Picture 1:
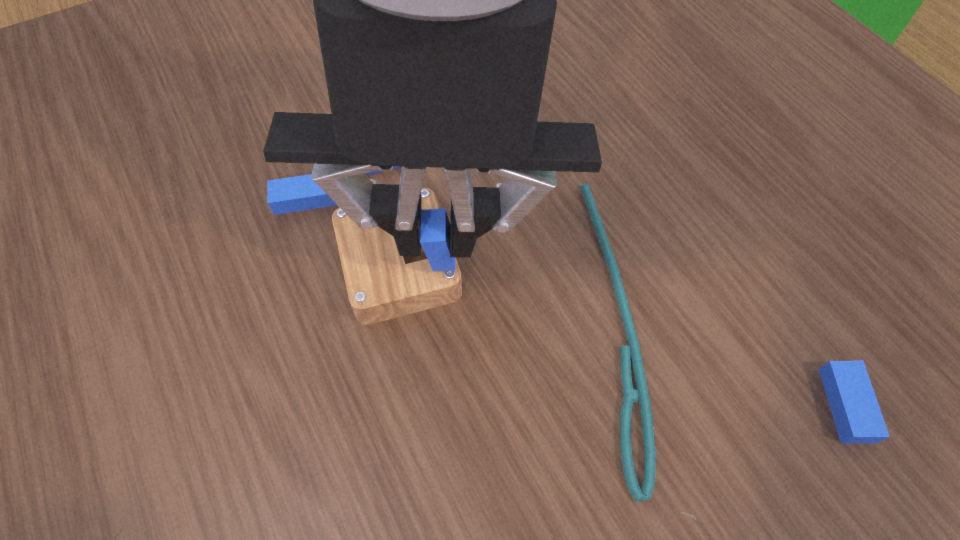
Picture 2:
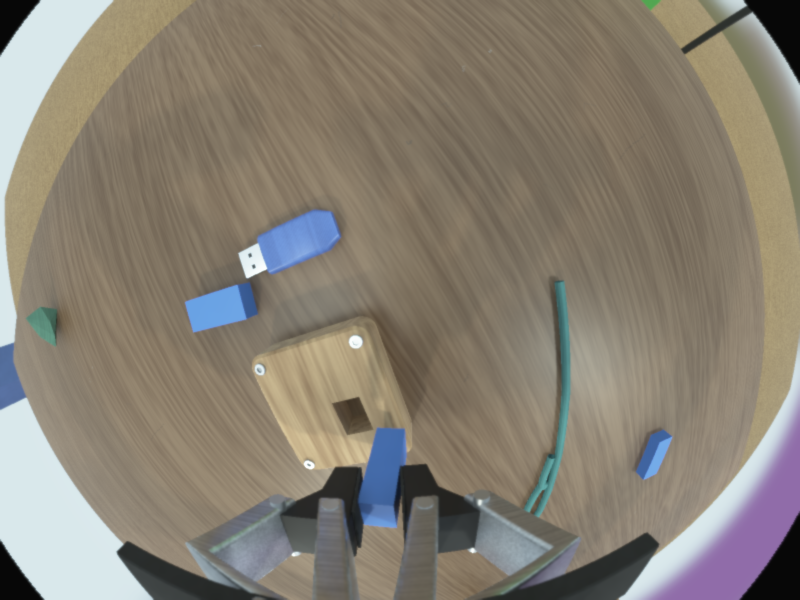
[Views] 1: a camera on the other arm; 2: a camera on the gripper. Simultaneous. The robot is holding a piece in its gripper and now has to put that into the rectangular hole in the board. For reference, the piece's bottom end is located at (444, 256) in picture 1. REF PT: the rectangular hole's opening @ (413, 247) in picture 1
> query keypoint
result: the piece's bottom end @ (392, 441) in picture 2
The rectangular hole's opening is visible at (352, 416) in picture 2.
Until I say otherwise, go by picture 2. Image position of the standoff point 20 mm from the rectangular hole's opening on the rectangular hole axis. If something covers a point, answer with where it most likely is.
(342, 446)
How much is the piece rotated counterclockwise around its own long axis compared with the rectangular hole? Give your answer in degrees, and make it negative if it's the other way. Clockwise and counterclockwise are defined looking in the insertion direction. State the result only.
-16
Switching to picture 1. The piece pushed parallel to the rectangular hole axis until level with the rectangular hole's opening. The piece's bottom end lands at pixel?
(445, 262)
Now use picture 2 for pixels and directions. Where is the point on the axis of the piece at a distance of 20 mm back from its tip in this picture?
(384, 481)
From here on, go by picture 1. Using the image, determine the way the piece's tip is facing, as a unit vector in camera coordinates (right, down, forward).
[0.09, 0.36, 0.93]
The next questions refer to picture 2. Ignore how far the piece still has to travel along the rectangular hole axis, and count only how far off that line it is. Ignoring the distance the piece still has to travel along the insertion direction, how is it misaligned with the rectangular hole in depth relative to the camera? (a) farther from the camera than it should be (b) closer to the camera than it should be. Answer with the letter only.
a
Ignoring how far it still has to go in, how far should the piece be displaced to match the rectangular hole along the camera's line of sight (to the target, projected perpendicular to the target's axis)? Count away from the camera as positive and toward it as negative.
-4.5 mm
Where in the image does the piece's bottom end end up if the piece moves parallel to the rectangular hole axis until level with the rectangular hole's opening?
(392, 433)
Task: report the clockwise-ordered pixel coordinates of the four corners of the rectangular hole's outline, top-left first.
(331, 403), (359, 396), (373, 429), (347, 435)
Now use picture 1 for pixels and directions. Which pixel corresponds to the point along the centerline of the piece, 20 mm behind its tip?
(438, 239)
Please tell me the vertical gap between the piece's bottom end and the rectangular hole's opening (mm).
5.5
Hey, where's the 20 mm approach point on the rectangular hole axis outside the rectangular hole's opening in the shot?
(409, 224)
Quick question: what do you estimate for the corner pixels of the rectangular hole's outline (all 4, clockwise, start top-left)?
(397, 237), (421, 231), (429, 258), (405, 264)
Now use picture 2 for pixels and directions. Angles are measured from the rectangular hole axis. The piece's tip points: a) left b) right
b
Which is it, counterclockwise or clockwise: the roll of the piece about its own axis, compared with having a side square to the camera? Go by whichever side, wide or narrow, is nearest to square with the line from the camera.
Counterclockwise
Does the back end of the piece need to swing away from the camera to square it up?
No
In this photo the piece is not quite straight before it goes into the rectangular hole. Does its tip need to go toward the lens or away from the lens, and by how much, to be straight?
Away from the lens, 10°
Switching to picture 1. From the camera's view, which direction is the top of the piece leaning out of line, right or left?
Left
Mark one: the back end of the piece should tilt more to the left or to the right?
right
